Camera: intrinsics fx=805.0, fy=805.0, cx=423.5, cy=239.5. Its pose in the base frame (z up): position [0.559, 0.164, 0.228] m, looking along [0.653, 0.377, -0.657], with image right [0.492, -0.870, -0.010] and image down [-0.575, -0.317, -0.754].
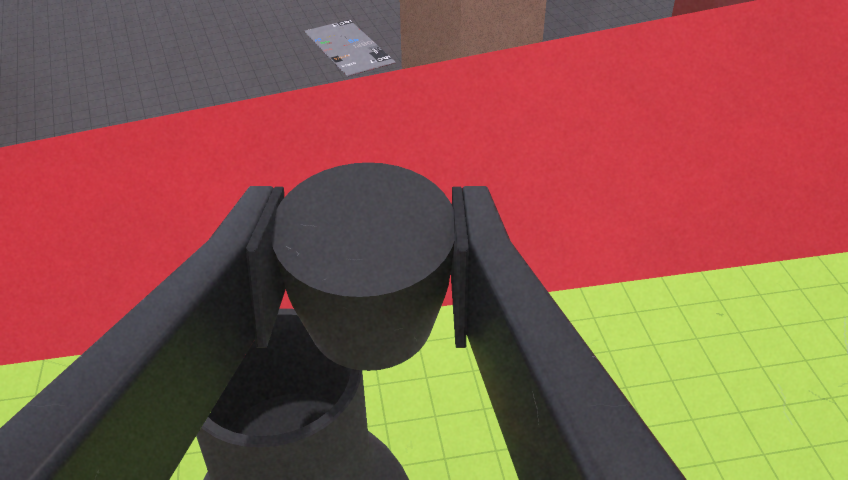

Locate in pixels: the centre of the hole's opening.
(273,370)

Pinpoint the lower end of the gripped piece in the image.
(371,318)

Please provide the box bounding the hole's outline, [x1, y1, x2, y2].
[194, 314, 350, 435]

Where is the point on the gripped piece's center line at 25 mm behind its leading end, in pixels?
(364,229)

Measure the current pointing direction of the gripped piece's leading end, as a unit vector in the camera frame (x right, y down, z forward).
[0.00, 0.68, 0.73]

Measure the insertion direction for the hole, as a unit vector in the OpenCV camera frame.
[0.01, 0.75, 0.66]

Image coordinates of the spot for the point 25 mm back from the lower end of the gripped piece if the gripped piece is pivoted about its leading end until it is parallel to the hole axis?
(363,218)

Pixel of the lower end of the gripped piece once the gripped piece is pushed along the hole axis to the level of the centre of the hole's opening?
(373,346)

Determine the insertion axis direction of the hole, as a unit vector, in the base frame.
[0.00, 0.00, -1.00]

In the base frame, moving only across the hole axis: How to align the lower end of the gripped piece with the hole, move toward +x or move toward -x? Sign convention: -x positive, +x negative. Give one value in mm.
15

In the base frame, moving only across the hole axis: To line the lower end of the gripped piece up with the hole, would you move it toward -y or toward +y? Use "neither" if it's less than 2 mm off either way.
+y

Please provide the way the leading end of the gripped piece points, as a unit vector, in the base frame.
[0.09, 0.06, -0.99]

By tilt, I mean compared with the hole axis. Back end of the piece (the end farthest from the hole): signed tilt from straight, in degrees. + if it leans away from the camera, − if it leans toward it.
-6.2°

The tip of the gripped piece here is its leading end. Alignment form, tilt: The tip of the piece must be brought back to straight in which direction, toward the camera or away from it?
The tip must be brought back 6.2° toward the camera.

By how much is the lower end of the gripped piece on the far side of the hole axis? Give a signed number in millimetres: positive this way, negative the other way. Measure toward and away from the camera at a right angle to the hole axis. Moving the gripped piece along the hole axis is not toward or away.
2

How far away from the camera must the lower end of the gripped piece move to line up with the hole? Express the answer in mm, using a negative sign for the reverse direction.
-2
